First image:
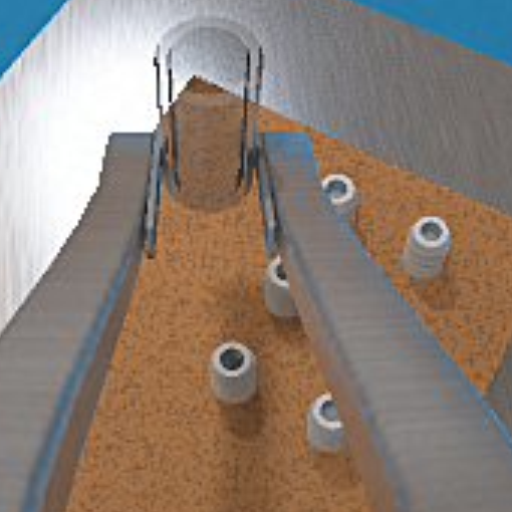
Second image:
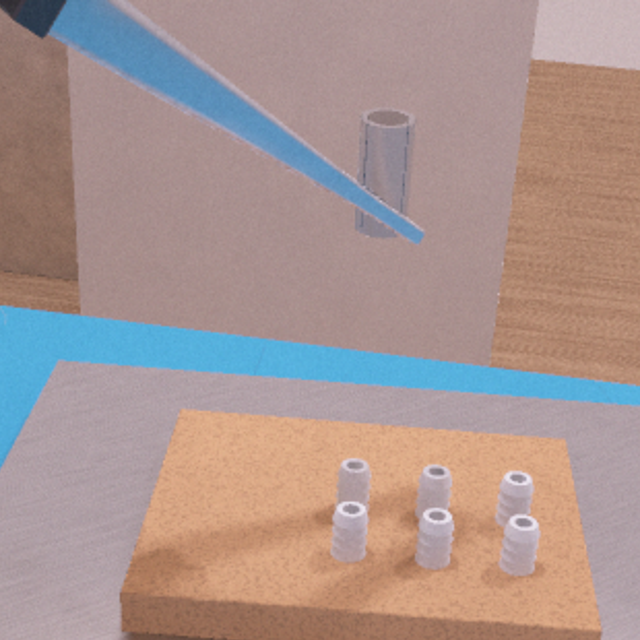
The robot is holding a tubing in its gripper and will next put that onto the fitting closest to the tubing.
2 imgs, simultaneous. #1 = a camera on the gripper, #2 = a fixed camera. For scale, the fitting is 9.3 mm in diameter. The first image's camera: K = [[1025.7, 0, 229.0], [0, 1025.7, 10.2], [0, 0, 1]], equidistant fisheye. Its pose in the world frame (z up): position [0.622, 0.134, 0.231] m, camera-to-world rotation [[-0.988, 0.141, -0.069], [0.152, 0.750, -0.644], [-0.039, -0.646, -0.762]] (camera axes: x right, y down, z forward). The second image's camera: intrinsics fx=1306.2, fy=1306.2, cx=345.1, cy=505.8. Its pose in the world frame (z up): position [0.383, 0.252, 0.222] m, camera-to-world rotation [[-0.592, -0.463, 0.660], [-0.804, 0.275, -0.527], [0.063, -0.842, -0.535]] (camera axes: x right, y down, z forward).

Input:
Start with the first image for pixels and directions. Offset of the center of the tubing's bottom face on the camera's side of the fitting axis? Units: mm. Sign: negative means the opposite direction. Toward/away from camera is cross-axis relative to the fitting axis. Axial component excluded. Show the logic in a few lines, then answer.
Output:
The first image: leading end at (208, 172), fitting at (231, 359)
The second image: leading end at (380, 227), fitting at (355, 465)
Let g be the gap along the axis, d the offset away from the first image's camera, and s the offset to the right in the first image
s ≈ -0.6 mm
In the first image it looks 25.9 mm out along the axis: 0.36 g + 0.93 d = 25.9
In the second image it looks 57.7 mm out along the axis: 0.86 g + 0.3 d - 0.41 s = 57.7
Solving: g = 66.0 mm, d = 2.3 mm
Answer: -2.3

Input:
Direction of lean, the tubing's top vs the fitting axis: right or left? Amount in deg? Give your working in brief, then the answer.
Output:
Leading end at (208, 172)
20 mm back along its center line: (208, 93)
If it were straight, that would be at (199, 87)
The difference has a component of 8.7 px right
At about 8.21 px/mm, that's 8.7 / 8.21 = 1.1 mm
Its top leans asin(1.1 / 20) = 3° that way, so its leading end points left
Answer: 3 deg right

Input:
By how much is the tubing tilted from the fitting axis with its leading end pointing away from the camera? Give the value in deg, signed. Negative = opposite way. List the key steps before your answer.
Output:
If it were straight, the tubing would be seen about 31° from end-on
It's seen about 29° from end-on
Its top leans 31 - 29 = 2° closer to the camera, so its leading end points farther from the camera
Answer: 2
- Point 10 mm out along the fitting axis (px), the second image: (357, 432)
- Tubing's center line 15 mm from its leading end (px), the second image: (384, 168)
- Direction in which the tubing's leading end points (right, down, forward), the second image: [-0.05, 0.80, 0.60]
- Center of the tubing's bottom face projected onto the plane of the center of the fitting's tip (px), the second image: (361, 462)
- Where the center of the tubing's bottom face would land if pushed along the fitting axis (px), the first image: (227, 347)

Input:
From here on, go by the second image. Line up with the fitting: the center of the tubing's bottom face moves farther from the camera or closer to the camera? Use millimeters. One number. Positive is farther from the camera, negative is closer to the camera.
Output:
-1.9

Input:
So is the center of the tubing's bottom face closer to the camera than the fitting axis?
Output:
No

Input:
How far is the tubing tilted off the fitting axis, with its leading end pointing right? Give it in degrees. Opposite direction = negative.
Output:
1
